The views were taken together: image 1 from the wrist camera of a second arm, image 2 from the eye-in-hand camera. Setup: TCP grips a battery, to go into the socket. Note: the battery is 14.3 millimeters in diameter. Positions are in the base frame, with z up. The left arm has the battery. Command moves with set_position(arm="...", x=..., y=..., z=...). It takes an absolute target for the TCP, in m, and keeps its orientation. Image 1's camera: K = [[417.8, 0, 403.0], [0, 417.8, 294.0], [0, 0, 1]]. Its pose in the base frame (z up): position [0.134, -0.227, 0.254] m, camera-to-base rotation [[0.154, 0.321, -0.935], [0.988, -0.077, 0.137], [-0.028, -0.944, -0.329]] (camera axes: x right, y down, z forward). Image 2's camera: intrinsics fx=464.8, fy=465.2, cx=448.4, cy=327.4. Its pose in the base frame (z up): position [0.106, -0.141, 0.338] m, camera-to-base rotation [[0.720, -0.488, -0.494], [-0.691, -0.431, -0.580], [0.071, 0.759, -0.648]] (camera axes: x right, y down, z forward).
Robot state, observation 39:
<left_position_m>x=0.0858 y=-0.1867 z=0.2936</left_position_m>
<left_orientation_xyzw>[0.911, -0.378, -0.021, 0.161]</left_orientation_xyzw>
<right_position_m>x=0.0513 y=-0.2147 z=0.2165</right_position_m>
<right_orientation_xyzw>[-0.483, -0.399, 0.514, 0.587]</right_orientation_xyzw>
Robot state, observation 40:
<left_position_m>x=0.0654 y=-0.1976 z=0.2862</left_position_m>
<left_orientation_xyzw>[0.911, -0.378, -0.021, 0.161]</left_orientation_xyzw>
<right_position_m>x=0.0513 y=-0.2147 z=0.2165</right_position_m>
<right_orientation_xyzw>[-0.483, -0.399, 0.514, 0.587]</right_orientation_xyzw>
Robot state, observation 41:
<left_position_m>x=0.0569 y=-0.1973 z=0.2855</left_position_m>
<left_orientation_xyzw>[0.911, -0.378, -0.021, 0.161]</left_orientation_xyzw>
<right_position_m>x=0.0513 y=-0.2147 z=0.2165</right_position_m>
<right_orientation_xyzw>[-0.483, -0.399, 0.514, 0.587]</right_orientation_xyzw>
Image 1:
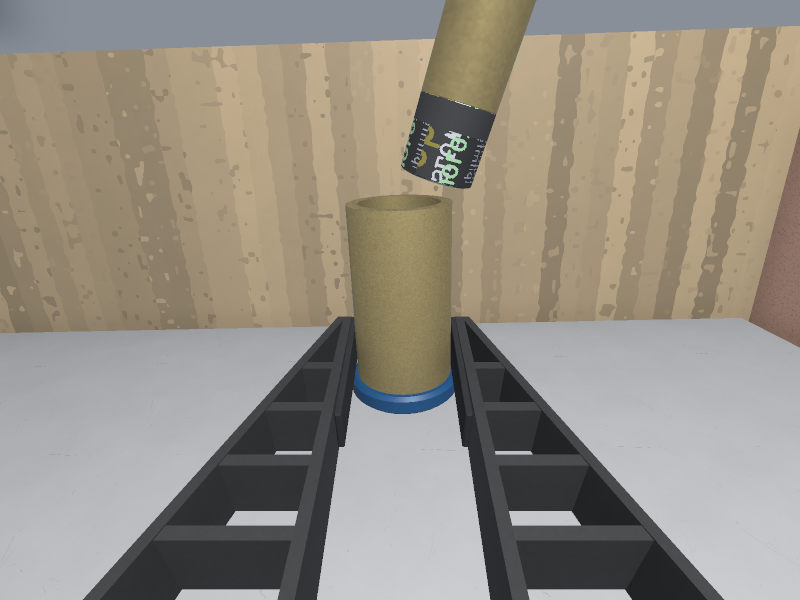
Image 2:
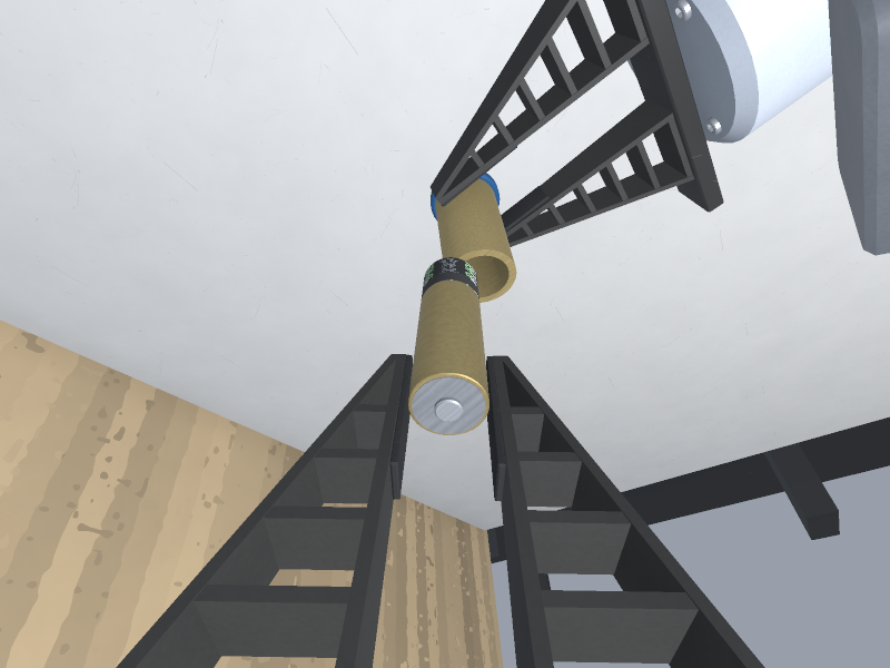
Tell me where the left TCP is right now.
x=0.0569 y=-0.1973 z=0.2855

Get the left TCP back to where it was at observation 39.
set_position(arm="left", x=0.0858, y=-0.1867, z=0.2936)
